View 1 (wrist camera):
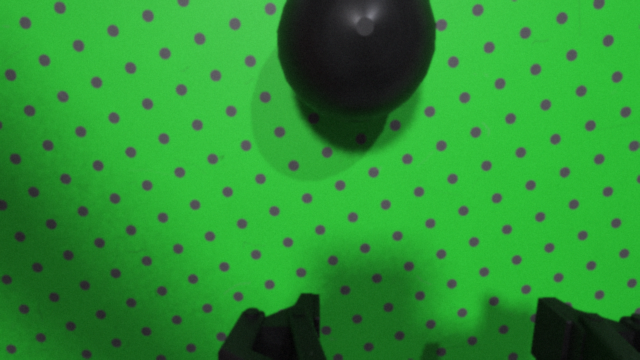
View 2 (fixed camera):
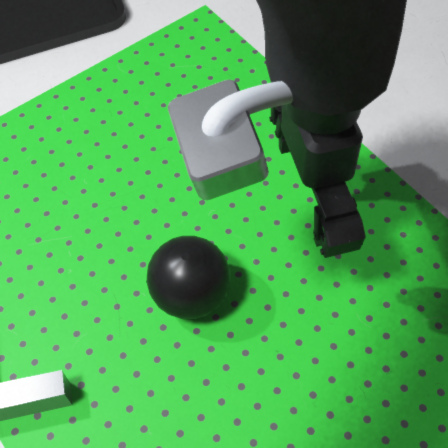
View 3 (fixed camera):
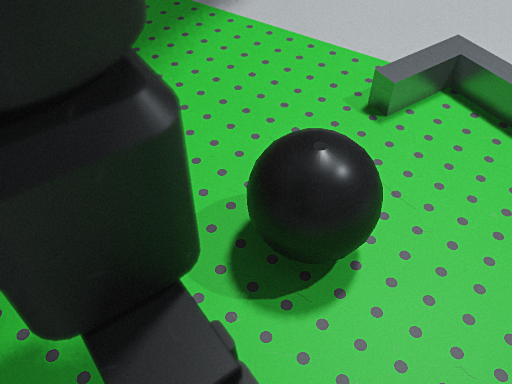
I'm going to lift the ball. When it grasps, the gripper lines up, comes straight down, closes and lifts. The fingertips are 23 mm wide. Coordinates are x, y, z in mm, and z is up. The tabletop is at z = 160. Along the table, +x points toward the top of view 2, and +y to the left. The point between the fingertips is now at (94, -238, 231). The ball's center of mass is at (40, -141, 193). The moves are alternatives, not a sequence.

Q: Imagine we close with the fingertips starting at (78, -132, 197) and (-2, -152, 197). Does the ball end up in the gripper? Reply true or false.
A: true

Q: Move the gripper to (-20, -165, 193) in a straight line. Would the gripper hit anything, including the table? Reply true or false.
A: true
